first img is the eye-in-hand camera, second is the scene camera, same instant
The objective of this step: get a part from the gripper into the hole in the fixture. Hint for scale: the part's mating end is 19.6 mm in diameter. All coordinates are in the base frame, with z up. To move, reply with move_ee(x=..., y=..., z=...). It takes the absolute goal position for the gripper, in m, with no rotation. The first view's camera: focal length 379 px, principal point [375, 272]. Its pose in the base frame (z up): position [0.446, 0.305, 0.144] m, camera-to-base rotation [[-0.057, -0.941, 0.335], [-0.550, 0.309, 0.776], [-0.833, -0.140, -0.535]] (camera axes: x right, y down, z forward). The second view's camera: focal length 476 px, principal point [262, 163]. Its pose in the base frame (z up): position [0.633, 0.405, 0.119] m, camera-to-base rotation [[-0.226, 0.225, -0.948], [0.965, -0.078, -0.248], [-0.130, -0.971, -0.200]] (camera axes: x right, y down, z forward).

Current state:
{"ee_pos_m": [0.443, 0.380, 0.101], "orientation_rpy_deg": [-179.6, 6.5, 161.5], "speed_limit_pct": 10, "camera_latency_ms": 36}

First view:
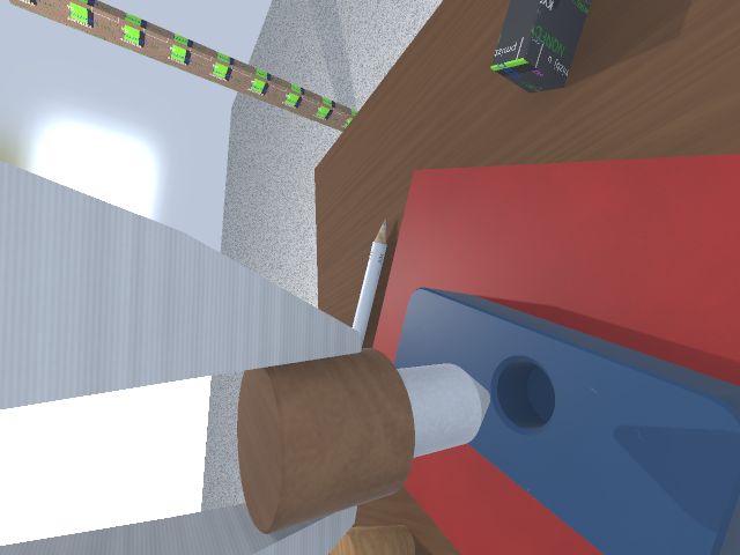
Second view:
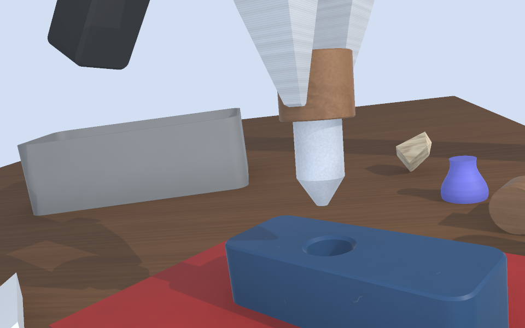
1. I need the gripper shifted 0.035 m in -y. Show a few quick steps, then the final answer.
Now at [0.443, 0.380, 0.101]
Move by [0.000, -0.035, 0.000]
x: 0.443 + 0.000 = 0.443
y: 0.380 - 0.035 = 0.345
z: 0.101 + 0.000 = 0.101
Answer: move_ee(x=0.443, y=0.345, z=0.101)

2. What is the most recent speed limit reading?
10%

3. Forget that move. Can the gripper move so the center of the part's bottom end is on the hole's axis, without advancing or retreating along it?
move_ee(x=0.443, y=0.381, z=0.101)
